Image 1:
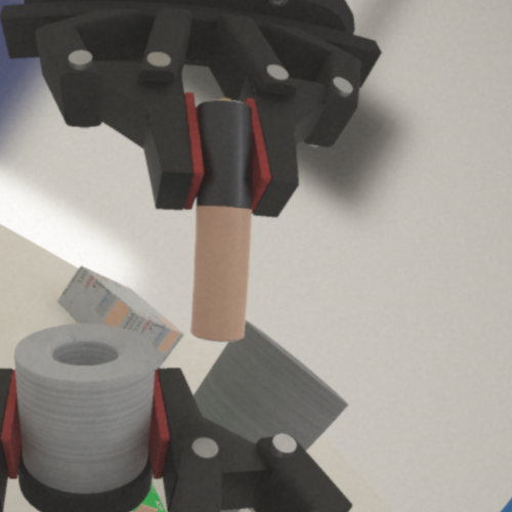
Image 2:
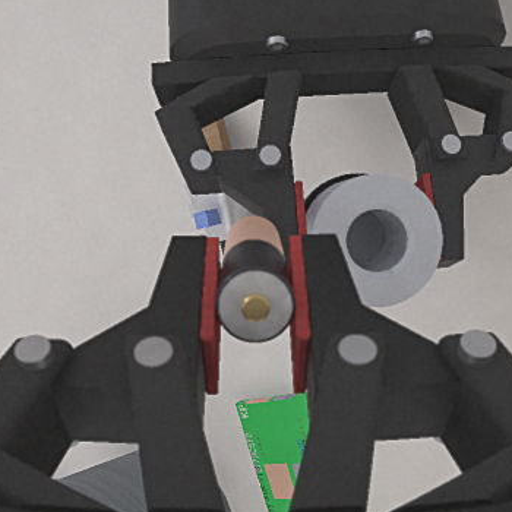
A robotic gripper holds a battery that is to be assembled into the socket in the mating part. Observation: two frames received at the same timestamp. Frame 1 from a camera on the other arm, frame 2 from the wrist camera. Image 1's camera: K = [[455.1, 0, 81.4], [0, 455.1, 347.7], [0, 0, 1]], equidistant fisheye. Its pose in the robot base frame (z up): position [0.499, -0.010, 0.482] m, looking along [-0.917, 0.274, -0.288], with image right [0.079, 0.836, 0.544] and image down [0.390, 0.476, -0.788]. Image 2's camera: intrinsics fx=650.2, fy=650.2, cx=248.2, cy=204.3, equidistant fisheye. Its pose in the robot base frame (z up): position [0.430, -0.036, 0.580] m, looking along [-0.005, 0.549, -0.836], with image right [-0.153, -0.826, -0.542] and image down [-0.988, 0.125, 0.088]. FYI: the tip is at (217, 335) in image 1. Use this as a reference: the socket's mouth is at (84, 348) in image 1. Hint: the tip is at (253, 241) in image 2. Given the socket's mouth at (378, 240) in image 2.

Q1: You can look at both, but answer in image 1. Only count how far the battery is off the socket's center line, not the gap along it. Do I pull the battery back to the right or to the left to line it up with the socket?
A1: left
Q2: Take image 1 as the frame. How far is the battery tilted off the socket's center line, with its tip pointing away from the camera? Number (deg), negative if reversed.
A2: -8
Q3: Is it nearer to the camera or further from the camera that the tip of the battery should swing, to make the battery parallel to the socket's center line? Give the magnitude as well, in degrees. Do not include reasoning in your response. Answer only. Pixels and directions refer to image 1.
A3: 8° further
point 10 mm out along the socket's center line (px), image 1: (84, 299)
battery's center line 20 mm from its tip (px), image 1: (223, 231)
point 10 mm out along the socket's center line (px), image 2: (388, 243)
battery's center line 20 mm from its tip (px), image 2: (253, 264)
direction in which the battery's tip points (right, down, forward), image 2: [0.00, -0.13, 0.99]
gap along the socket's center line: 3.4 mm
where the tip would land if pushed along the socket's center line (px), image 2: (252, 241)
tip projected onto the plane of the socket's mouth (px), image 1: (215, 351)
